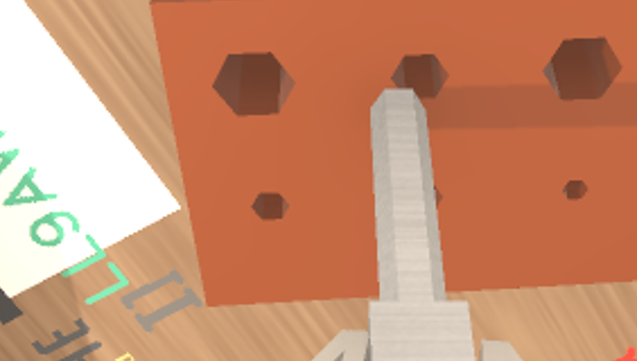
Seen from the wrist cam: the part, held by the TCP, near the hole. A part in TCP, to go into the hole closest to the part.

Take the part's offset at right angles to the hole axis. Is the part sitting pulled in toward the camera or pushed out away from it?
Pushed out away from the camera, 5.6 mm.

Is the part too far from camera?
Yes

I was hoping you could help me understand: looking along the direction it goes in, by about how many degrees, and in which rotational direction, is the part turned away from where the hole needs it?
5° clockwise

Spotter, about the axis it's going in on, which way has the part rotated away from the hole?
Clockwise

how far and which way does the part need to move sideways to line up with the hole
4.0 mm right

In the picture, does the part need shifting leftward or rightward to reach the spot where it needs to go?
It needs shifting rightward.

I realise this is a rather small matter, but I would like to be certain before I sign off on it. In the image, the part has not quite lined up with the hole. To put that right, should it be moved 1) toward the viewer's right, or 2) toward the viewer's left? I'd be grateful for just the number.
1
